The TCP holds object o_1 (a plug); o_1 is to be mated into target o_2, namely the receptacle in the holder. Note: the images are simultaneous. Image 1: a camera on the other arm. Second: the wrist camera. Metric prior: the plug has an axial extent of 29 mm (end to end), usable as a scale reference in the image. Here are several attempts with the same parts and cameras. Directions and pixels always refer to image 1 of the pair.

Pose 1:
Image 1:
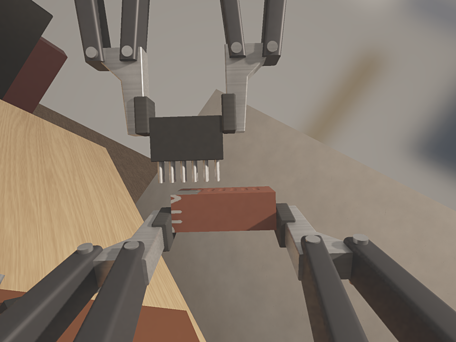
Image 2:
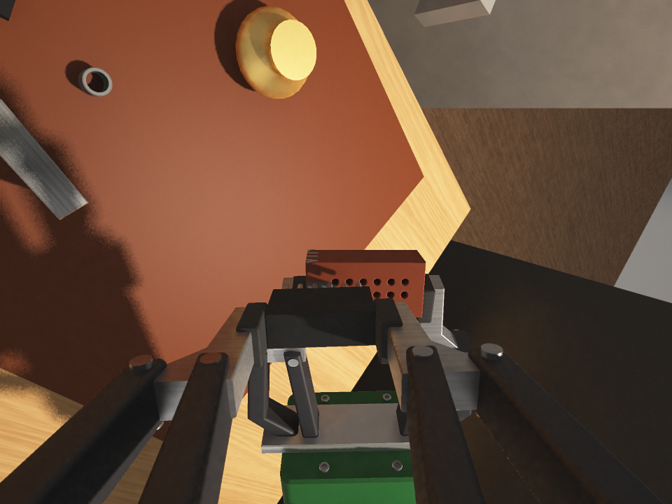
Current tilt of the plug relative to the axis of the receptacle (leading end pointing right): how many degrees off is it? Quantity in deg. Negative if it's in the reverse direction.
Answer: 0
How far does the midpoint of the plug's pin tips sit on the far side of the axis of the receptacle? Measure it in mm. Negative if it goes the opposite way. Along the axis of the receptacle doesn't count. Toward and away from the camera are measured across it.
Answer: 2
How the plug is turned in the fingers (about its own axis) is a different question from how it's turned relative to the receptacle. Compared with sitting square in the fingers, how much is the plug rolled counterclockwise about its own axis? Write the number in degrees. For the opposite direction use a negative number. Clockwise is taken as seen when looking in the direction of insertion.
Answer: 0
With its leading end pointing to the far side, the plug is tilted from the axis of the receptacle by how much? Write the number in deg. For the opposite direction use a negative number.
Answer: 0
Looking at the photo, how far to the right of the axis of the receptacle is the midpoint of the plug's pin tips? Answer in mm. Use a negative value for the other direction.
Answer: -17

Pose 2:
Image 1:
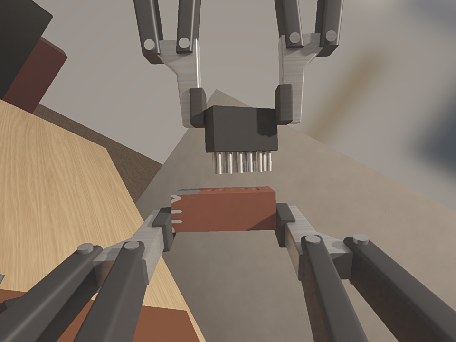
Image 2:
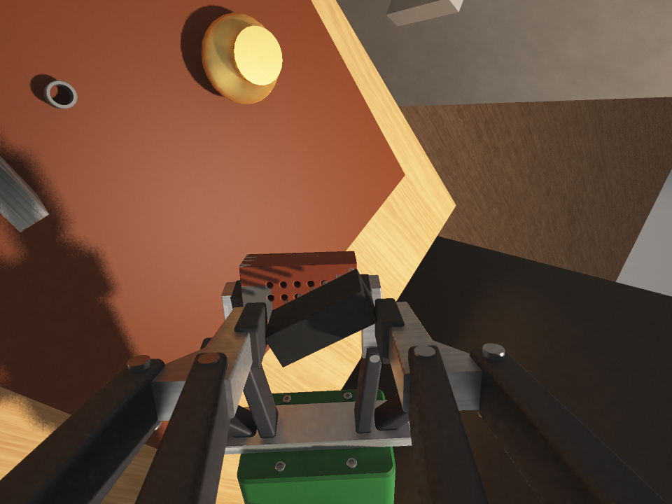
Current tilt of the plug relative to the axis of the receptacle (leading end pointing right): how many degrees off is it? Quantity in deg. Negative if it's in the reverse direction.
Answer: 0
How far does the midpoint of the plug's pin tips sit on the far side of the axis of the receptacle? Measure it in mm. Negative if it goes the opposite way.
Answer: 2
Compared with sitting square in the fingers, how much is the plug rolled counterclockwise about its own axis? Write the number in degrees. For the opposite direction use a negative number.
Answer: 26
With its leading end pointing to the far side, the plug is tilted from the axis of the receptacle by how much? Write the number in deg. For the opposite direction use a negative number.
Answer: 0
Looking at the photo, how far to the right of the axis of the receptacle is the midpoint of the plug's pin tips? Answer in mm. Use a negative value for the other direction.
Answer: 7

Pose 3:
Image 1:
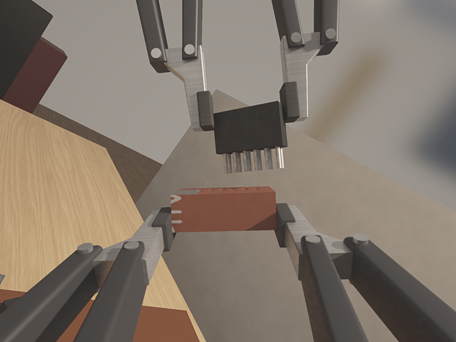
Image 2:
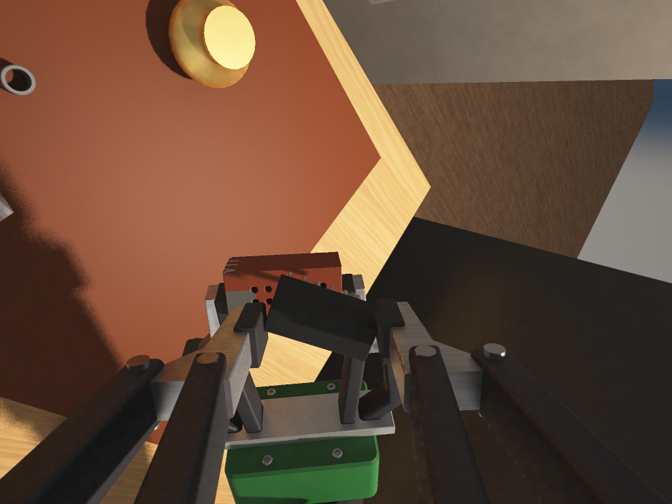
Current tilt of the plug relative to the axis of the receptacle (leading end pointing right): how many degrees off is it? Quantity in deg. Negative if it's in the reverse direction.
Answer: 4
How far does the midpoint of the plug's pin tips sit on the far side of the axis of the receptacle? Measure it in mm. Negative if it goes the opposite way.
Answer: 4
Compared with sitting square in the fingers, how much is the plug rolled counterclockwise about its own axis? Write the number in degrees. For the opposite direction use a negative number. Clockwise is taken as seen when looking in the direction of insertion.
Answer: -21
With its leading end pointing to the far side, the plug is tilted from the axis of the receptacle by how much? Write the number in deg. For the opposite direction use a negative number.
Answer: -3
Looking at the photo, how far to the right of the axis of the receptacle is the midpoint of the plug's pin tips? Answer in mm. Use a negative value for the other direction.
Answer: 12

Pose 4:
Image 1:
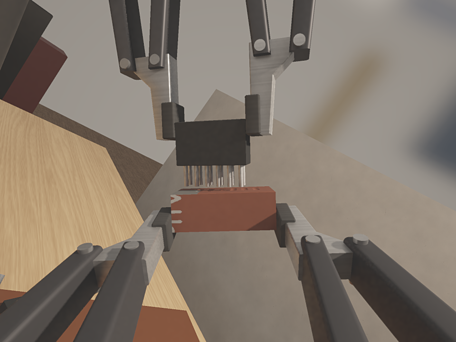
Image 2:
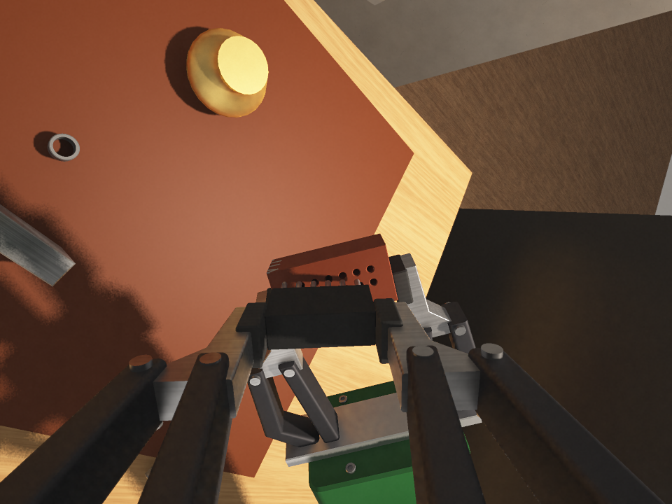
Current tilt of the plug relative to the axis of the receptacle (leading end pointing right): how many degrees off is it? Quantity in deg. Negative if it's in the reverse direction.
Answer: 0
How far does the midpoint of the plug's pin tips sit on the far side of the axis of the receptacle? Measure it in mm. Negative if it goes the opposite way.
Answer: 0
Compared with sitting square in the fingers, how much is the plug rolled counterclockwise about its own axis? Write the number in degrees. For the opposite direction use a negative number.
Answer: 0
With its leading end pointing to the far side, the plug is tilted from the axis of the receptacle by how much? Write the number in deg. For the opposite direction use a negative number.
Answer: 3
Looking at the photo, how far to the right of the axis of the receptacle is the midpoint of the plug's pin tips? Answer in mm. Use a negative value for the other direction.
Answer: -6

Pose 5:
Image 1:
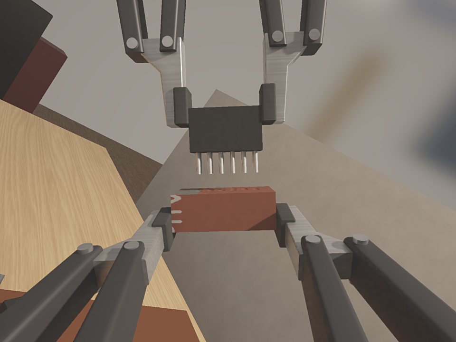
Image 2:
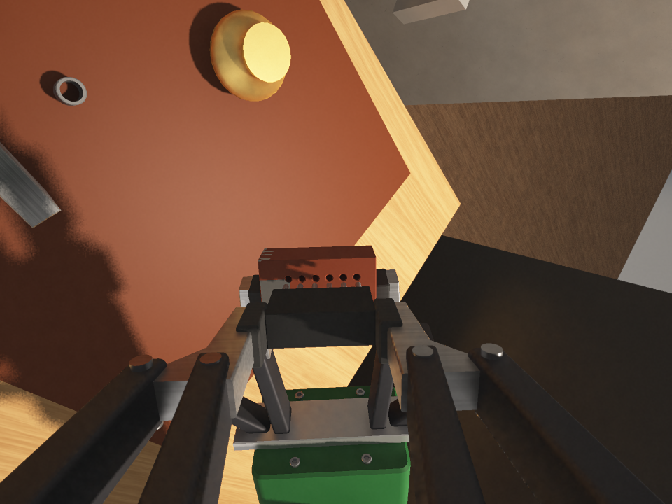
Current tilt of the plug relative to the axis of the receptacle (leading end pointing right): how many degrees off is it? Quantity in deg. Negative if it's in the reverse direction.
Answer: 0
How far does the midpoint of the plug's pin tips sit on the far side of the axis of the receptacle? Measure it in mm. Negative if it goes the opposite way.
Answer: 0
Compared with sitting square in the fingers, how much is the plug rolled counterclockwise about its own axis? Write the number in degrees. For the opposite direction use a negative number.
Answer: 0
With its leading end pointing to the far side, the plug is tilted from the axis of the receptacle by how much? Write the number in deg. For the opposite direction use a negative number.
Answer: 0
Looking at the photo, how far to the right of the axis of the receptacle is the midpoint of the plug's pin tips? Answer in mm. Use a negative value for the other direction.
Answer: 0

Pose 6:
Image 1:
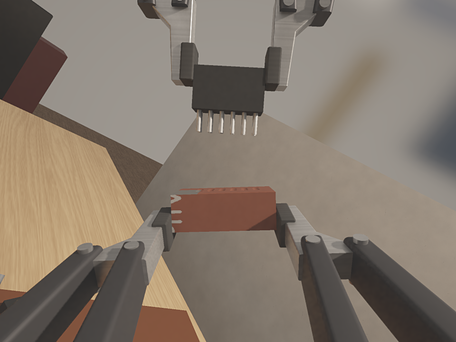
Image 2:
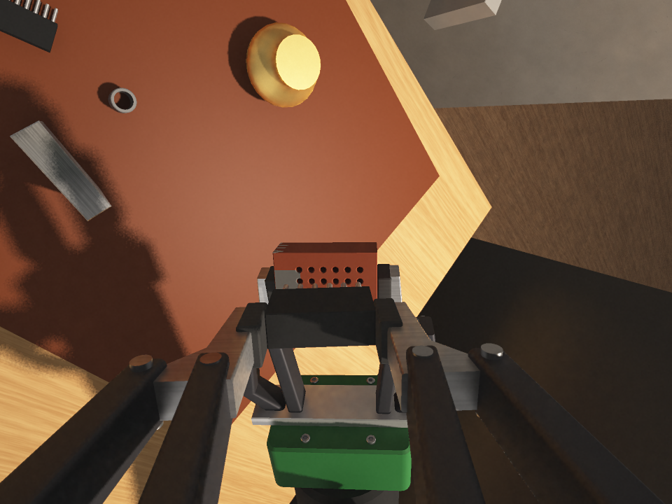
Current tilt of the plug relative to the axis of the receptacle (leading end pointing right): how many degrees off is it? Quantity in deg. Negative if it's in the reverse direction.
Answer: -5
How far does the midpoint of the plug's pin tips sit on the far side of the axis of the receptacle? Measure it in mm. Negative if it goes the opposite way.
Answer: 3
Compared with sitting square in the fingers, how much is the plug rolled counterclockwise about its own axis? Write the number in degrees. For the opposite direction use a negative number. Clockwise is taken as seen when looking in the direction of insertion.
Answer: 0
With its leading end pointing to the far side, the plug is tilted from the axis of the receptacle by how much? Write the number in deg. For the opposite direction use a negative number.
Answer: 1
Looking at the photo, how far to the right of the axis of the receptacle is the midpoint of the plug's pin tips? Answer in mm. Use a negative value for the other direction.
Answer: 0
